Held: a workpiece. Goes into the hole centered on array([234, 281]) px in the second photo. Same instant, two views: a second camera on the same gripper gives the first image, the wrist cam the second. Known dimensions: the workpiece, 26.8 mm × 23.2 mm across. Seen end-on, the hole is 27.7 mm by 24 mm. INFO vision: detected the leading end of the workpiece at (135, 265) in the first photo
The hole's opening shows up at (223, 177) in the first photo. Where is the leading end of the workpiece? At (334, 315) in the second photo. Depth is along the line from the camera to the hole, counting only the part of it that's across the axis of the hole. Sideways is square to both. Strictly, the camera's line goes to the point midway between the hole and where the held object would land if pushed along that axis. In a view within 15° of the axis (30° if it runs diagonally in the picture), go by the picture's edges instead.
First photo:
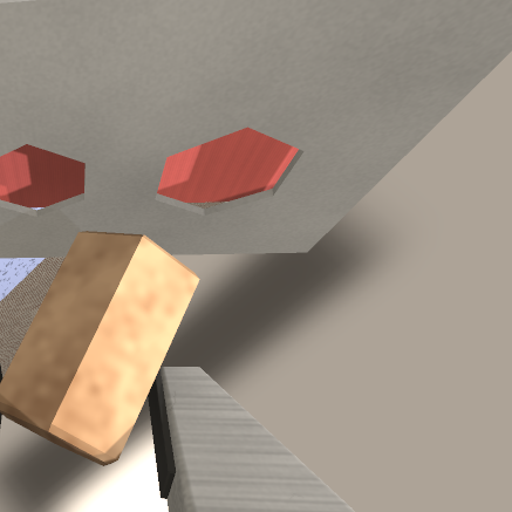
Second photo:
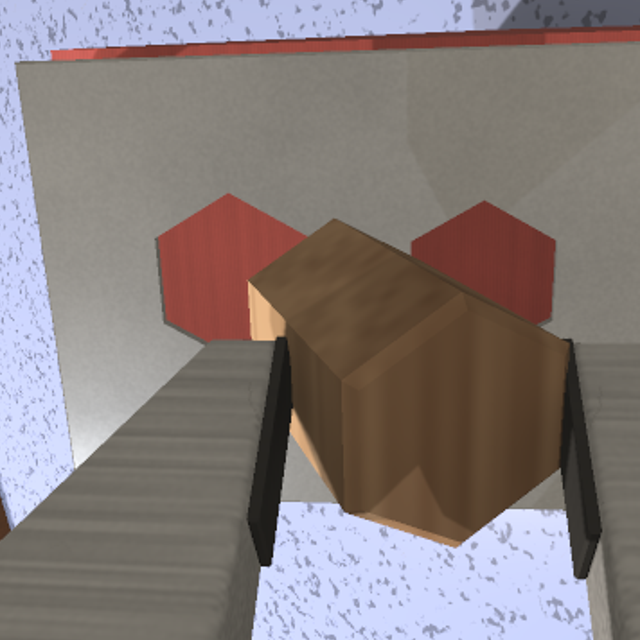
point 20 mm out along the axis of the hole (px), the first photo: (230, 271)
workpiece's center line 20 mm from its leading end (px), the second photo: (393, 368)
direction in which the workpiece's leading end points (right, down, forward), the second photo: [-0.31, -0.31, 0.90]
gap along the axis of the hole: 18.3 mm
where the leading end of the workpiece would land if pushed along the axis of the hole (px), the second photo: (345, 277)
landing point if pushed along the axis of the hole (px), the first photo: (133, 183)

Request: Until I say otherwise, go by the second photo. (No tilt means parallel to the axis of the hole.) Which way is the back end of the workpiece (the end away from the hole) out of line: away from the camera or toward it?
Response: Toward it

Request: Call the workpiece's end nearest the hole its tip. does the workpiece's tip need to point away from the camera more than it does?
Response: no

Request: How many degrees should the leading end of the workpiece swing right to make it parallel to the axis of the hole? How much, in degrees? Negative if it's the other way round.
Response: +22

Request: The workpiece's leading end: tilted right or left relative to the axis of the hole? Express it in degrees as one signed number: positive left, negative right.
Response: +22

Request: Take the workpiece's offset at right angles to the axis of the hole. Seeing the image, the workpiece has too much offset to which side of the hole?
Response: The right

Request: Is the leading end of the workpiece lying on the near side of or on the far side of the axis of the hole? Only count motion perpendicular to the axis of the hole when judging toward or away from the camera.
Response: near side

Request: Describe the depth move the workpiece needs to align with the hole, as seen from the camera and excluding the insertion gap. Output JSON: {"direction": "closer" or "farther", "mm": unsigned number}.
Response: {"direction": "farther", "mm": 9.0}

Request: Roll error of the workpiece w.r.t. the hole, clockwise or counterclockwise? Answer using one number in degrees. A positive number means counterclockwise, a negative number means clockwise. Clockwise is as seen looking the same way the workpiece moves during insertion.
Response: 0
